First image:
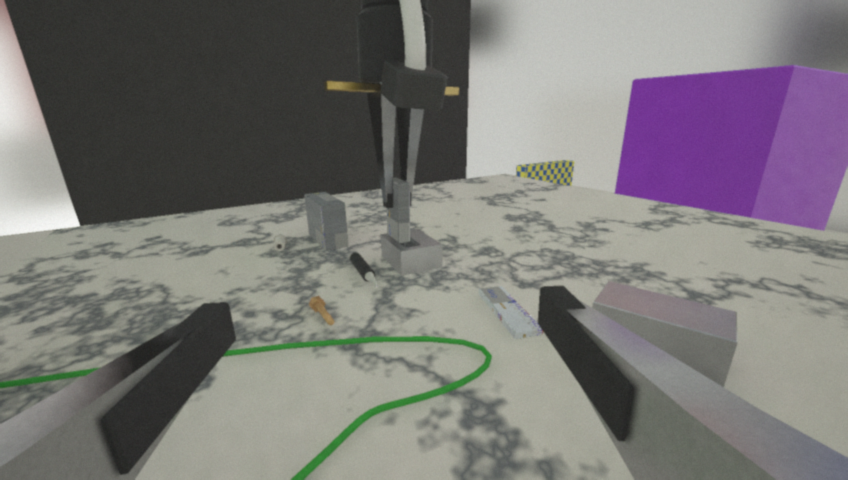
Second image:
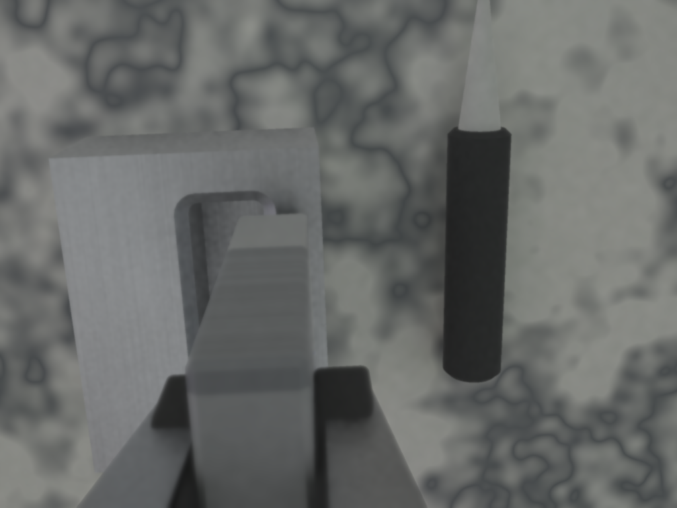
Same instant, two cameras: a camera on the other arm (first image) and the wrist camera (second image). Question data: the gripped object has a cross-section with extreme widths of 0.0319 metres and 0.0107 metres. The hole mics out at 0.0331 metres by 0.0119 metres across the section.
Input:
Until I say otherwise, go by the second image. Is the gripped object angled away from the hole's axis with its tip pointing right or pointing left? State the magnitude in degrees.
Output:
Right, 1°
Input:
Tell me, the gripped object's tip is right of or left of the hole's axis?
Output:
Right
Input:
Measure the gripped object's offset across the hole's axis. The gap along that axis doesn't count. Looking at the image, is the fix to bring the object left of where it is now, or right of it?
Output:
The fix is to bring it left.
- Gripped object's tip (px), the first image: (398,237)
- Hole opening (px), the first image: (405,240)
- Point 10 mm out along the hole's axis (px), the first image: (405,230)
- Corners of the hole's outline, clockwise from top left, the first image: (393,236), (405,234), (418,244), (406,246)
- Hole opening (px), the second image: (232,303)
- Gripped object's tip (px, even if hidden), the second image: (278,311)
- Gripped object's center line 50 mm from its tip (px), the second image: (260,497)
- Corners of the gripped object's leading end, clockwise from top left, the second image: (243,219), (302,217), (311,396), (256,398)
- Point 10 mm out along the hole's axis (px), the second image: (227,326)
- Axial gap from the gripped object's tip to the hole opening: 4.0 mm
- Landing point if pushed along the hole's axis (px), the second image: (279,302)
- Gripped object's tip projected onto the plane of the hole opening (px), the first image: (398,241)
